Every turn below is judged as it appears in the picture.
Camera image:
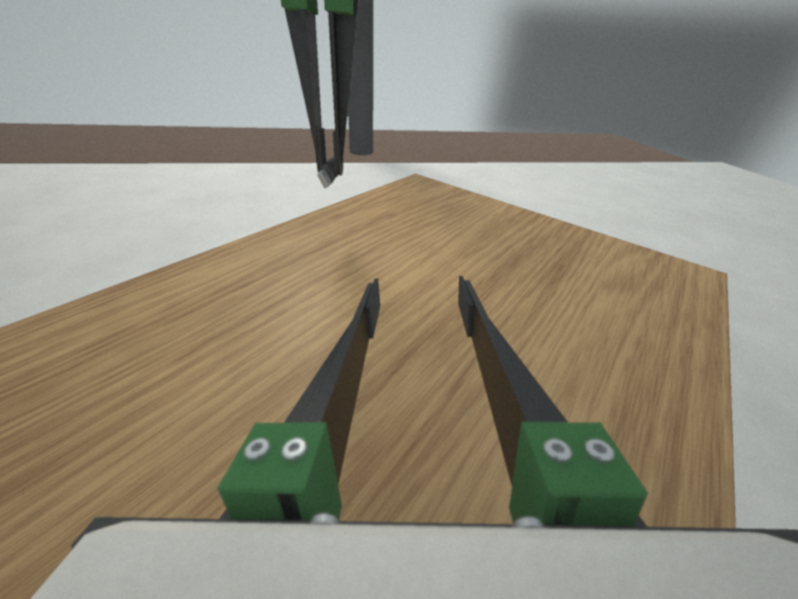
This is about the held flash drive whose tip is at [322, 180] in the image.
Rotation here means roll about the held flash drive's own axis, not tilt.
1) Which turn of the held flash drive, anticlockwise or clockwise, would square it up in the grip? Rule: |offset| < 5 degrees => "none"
Clockwise
